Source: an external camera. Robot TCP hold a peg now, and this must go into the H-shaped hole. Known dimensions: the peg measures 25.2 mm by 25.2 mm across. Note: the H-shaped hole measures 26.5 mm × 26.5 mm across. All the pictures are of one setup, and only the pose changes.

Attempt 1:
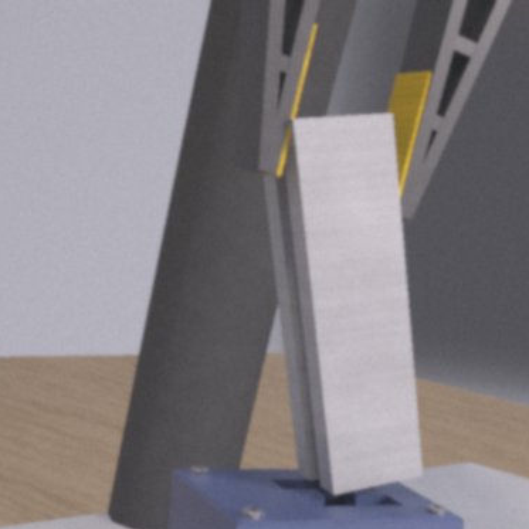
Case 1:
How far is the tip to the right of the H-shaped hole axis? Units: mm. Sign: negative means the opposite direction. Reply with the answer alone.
5.6
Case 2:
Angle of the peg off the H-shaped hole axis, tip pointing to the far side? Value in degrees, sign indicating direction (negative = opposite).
3
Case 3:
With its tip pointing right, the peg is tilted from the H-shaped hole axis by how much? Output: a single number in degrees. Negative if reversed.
12

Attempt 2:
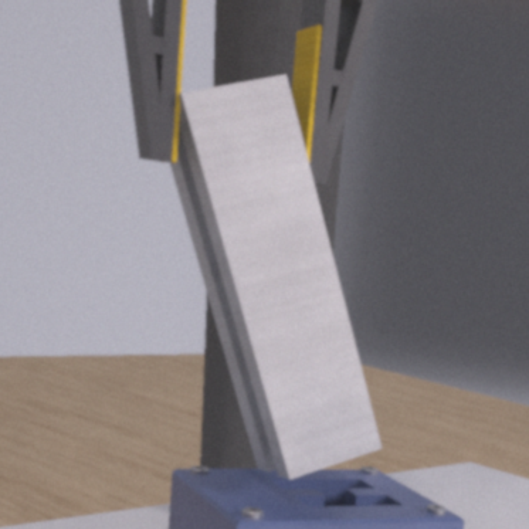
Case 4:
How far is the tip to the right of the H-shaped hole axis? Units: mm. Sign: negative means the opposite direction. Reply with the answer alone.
-5.3
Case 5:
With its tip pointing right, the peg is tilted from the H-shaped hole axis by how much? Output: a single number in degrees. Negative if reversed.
20

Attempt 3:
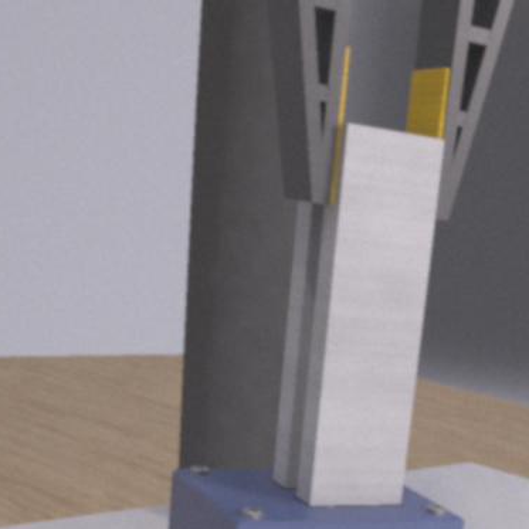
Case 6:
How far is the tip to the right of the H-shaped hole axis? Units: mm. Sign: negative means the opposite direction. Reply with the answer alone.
0.0
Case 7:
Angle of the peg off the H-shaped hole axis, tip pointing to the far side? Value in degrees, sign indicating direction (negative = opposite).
0
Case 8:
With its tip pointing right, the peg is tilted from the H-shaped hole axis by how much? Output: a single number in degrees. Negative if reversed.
0

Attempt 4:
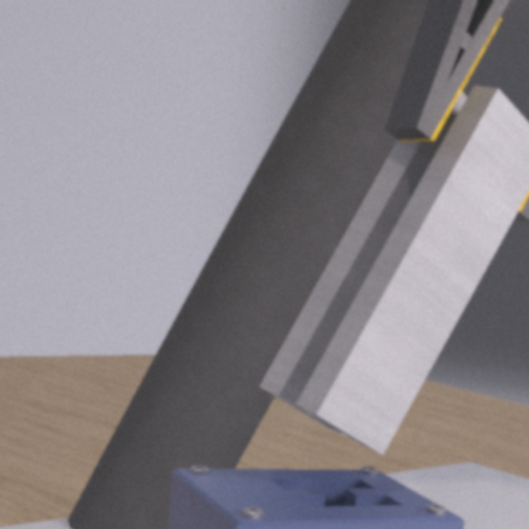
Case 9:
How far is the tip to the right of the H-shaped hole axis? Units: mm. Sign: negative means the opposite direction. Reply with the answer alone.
-5.6
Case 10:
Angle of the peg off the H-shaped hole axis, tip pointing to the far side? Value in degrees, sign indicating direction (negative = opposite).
-14
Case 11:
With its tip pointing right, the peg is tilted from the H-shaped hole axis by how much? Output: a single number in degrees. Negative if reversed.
-23

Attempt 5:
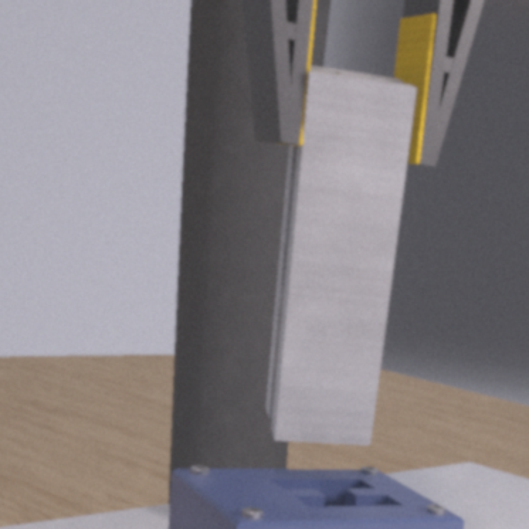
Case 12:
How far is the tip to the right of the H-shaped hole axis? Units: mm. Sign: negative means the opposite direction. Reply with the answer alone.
-6.8
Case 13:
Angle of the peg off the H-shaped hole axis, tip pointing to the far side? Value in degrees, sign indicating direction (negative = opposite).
9
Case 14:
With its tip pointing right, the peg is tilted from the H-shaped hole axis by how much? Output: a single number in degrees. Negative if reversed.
-1

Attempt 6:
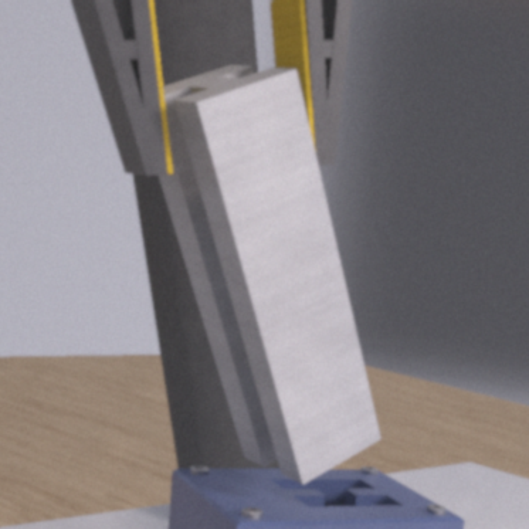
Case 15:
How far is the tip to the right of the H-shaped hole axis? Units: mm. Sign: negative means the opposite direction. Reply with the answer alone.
-7.1
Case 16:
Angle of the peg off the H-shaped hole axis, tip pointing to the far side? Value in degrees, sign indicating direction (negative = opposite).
17
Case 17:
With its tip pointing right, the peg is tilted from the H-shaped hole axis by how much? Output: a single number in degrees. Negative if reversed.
18

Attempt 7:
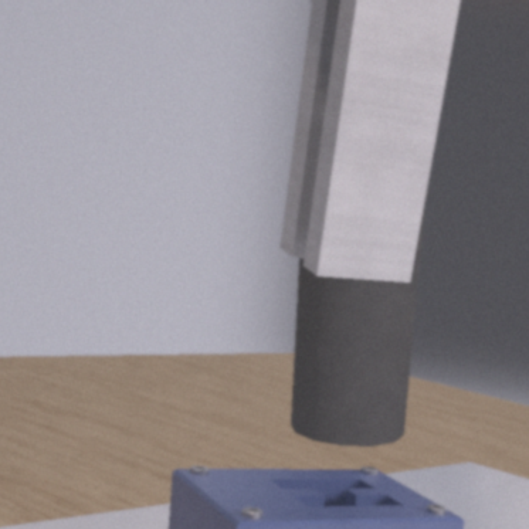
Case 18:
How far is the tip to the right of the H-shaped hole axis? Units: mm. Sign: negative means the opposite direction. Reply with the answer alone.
-3.9
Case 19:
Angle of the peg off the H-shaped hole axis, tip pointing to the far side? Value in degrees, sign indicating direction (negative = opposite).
10
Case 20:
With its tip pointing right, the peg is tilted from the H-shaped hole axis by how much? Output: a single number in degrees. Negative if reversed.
-3

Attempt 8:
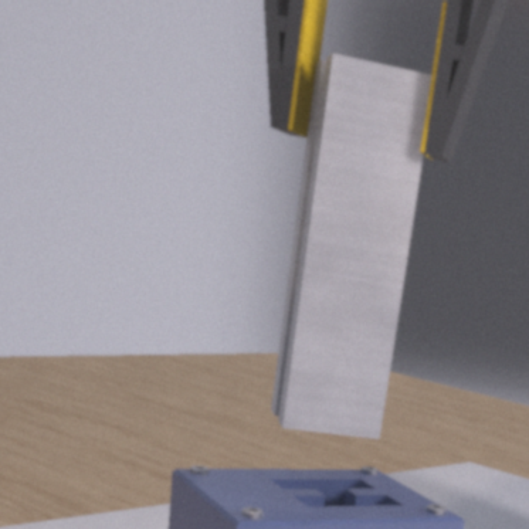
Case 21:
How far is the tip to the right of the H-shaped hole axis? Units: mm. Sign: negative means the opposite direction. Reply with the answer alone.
-5.0
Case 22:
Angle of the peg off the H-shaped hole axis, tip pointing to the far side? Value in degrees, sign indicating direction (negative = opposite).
-1
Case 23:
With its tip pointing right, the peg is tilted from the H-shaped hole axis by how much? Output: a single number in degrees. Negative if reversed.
-2
